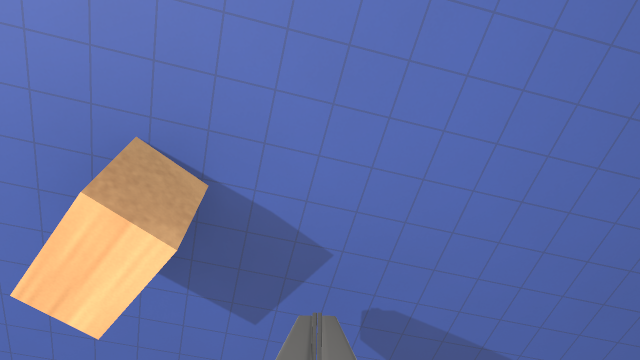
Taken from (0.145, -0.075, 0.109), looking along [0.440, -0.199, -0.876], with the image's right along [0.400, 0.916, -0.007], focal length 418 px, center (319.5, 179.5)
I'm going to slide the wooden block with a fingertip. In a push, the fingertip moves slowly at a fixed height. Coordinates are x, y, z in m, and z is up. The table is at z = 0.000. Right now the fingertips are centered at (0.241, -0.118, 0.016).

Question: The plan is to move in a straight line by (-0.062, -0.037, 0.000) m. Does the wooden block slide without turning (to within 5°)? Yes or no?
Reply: No
